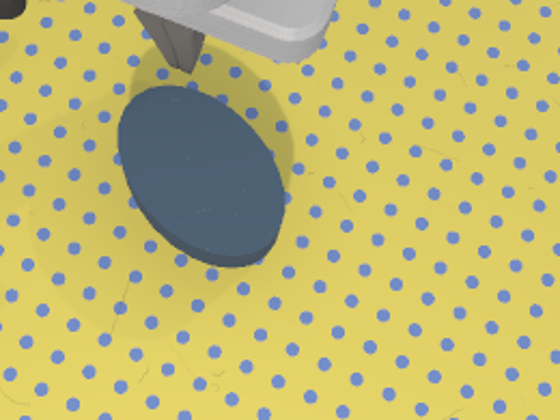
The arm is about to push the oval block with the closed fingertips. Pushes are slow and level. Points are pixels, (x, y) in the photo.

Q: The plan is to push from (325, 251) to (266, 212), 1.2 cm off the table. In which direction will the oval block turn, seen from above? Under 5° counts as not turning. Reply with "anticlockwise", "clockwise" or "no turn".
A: no turn
